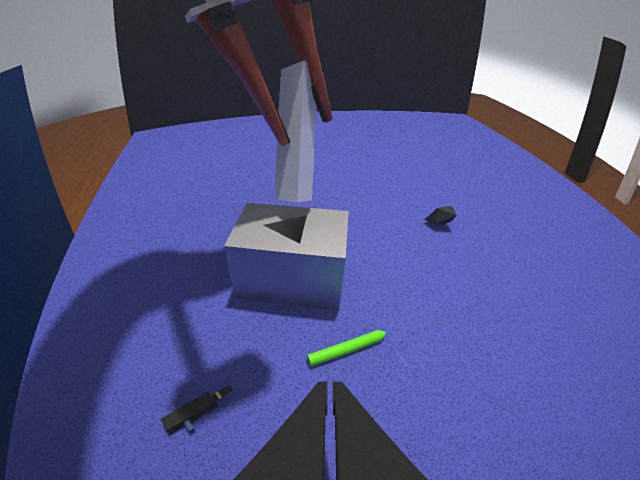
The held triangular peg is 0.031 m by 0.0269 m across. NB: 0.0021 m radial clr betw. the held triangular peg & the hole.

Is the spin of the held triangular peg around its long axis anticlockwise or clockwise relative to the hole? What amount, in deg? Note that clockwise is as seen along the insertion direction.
clockwise, 14 degrees
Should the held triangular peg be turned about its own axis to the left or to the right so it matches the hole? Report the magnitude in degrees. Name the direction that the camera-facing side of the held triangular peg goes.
right, 14 degrees
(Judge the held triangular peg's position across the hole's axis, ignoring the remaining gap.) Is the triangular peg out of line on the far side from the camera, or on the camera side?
On the far side from the camera, 15.8 mm.
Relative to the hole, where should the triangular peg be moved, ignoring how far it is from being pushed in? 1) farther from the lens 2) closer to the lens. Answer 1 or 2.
2
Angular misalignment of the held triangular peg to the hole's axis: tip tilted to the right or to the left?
left
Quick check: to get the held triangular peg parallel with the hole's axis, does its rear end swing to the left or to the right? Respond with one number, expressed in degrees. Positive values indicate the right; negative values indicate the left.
-3
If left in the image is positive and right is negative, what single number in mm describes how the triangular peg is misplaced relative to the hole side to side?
-4.0 mm
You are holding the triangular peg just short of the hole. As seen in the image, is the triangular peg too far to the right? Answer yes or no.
Yes
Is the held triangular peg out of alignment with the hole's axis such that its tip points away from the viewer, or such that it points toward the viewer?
toward
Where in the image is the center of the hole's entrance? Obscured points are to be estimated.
[289, 227]
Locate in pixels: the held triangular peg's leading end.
[294, 200]
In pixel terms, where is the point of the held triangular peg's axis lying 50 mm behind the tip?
[297, 137]
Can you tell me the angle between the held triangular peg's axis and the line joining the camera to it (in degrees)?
86 degrees
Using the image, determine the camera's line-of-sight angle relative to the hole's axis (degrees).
54 degrees
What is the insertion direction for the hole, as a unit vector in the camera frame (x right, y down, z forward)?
[-0.04, 0.78, 0.62]
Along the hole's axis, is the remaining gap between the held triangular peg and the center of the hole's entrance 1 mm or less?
no
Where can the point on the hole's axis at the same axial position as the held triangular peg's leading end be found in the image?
[289, 211]
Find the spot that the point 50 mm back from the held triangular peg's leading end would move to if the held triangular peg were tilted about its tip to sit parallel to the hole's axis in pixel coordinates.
[294, 141]
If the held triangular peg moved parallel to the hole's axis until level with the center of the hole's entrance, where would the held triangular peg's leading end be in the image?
[294, 216]
